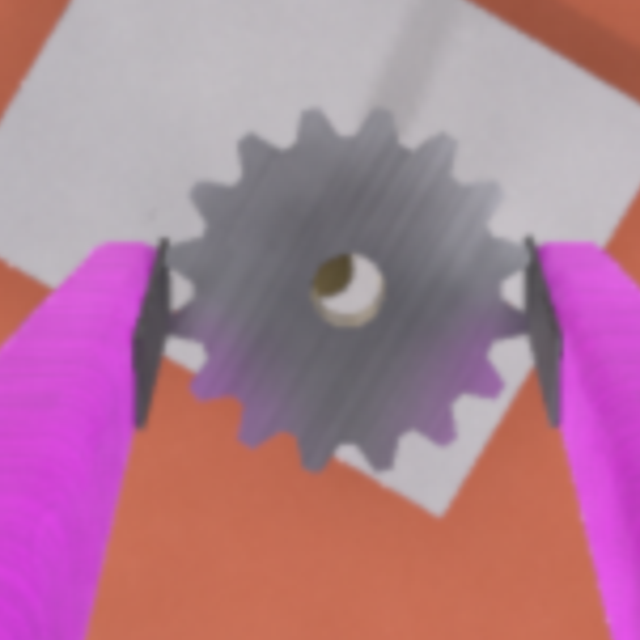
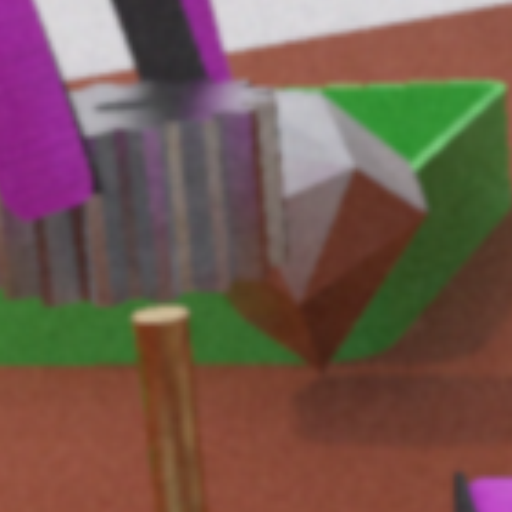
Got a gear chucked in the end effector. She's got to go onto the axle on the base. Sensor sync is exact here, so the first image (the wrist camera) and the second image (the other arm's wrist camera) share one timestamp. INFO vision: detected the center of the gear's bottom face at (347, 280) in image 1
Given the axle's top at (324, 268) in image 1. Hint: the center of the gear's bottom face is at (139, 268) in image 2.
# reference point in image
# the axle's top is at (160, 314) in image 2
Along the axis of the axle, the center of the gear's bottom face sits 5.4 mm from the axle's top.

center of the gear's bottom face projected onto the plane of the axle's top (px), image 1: (347, 277)
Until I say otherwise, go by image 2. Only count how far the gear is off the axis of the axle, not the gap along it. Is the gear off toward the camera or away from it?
toward
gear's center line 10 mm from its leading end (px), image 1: (347, 286)
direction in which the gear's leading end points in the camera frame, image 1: [-0.01, -0.03, 1.00]
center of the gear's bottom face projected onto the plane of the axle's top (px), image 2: (144, 319)
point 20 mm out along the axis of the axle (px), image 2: (139, 122)
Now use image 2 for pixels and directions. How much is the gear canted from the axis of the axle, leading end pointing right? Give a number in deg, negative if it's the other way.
-1
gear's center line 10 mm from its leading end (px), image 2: (129, 171)
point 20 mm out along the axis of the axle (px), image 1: (322, 281)
